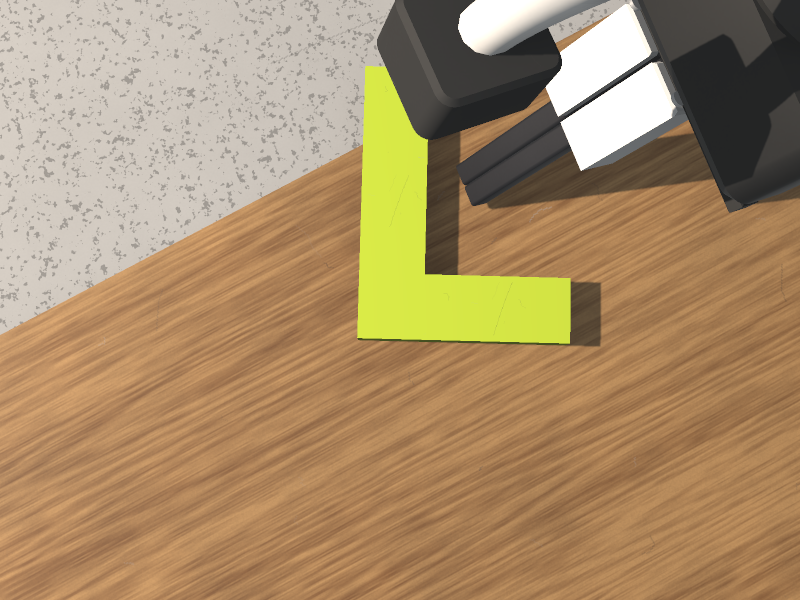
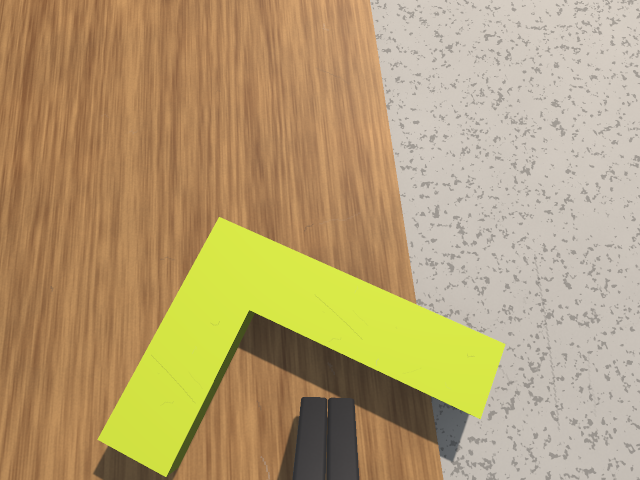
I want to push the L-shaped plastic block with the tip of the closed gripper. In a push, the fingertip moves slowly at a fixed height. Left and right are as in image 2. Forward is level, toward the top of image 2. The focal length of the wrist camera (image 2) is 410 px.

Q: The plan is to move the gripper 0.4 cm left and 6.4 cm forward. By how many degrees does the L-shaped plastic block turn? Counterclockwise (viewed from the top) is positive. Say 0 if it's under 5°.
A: 34

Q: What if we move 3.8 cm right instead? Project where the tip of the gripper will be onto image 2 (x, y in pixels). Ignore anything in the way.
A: (435, 406)
